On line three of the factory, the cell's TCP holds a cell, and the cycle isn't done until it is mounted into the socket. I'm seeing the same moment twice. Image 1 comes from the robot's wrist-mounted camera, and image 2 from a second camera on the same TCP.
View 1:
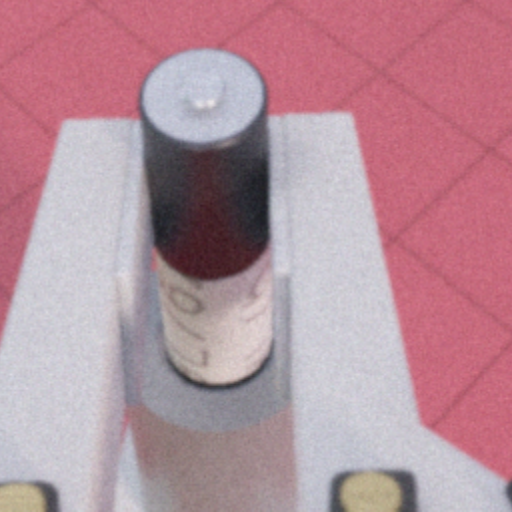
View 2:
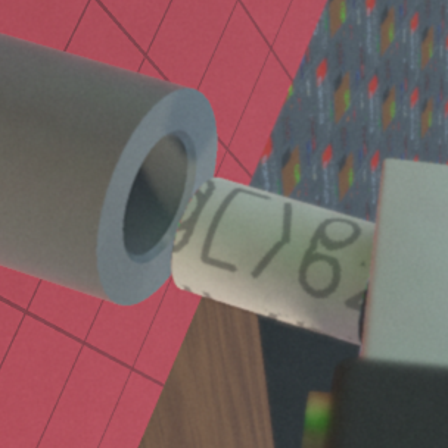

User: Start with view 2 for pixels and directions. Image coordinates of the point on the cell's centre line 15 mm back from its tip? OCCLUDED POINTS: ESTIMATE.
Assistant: [310, 266]
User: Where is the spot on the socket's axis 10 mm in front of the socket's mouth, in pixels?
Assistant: [231, 218]
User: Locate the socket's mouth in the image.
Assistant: [161, 196]
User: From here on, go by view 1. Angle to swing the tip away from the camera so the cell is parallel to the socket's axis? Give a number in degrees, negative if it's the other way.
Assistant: 0.7
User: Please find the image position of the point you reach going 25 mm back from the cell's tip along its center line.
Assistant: [211, 227]
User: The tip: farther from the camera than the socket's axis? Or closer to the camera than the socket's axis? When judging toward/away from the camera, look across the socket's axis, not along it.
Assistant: Closer
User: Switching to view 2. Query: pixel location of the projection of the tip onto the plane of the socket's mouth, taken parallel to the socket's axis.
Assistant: [141, 214]
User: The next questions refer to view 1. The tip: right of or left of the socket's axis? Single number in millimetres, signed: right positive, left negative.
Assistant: 0.0
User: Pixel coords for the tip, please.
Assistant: [218, 335]
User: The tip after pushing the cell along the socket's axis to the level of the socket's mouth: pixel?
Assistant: [220, 364]
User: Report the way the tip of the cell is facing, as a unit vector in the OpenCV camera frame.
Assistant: [0.00, 0.70, 0.71]
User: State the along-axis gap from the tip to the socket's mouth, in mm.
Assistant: 7.9
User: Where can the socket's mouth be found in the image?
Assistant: [218, 335]
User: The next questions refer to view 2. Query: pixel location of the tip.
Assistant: [198, 232]
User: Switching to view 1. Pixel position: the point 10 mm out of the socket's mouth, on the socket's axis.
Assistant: [216, 297]
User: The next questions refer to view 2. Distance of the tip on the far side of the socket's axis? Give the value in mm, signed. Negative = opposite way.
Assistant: -3.5
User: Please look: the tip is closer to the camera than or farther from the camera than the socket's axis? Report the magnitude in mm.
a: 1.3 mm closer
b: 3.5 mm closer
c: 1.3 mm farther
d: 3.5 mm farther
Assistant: b
